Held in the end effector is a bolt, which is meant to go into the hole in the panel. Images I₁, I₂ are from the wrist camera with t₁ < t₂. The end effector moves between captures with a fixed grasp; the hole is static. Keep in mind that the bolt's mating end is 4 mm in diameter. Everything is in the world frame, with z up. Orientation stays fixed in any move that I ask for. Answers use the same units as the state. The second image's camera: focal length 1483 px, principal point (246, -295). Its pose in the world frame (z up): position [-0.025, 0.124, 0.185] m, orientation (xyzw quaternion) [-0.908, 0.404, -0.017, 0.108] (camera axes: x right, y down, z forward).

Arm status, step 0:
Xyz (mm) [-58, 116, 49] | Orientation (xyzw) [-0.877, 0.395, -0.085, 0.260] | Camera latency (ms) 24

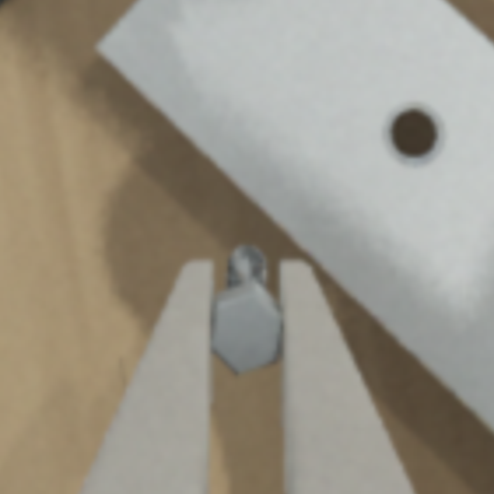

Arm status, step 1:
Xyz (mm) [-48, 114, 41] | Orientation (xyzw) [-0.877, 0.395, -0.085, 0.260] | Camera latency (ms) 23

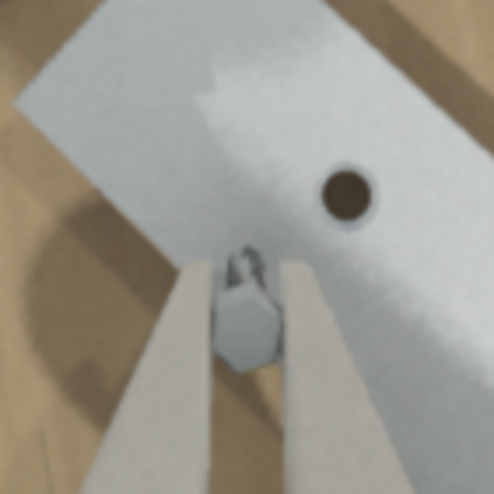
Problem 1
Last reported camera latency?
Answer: 23 ms
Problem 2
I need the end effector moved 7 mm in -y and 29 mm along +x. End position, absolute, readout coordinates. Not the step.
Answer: [-19, 107, 41]
